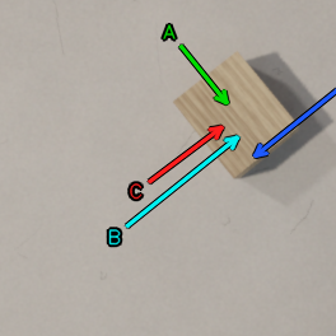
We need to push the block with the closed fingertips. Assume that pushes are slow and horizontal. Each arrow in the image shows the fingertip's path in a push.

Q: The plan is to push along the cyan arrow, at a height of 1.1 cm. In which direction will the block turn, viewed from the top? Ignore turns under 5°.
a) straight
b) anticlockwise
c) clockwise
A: b
